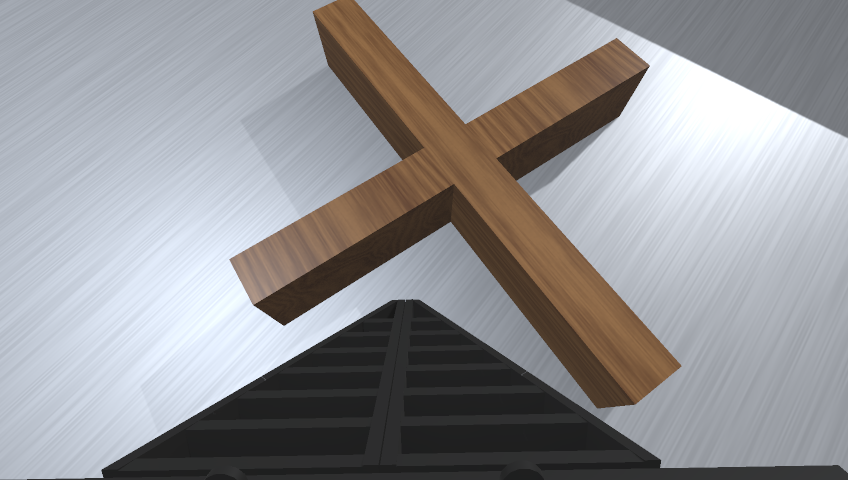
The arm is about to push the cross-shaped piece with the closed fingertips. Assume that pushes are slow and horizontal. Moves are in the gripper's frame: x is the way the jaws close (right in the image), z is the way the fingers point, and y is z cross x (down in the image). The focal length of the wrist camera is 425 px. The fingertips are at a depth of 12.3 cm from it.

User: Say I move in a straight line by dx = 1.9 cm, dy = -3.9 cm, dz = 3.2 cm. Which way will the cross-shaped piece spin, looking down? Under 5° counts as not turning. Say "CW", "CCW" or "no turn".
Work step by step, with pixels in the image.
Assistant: The push goes from (406, 313) to (463, 162).
In the image, it goes mostly up.
The center of mass is at (457, 175).
The push's line passes through the center of mass.
Pushing up, through the center of mass, slides it with almost no turn.
Answer: no turn
